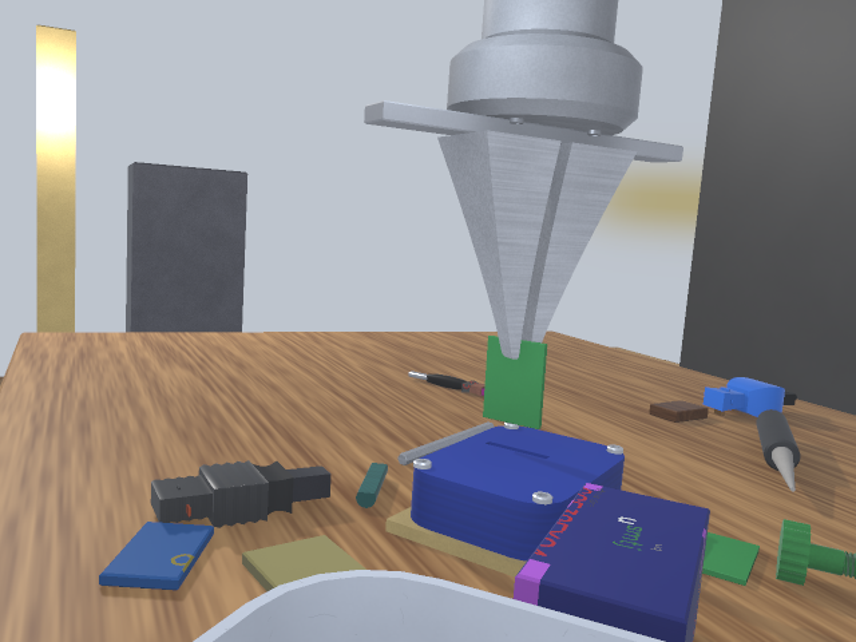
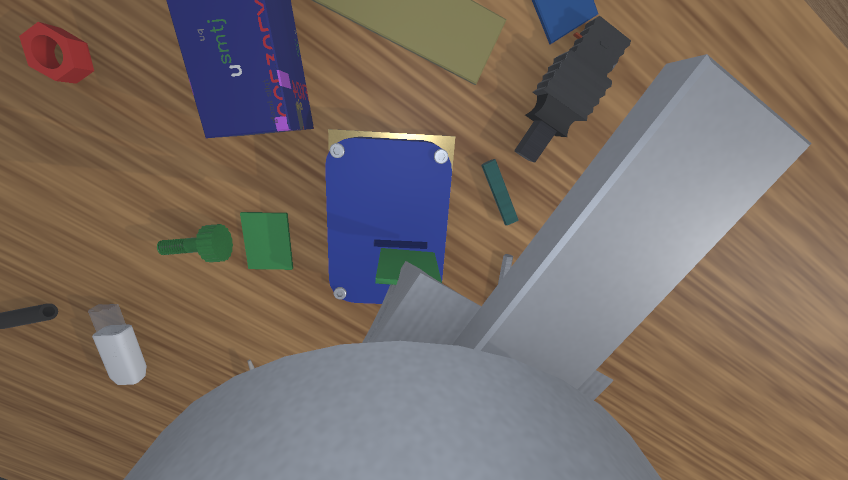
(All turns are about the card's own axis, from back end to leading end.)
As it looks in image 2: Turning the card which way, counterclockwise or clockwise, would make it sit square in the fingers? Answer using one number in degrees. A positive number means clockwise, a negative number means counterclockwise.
+26
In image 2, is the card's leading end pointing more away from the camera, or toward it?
Away
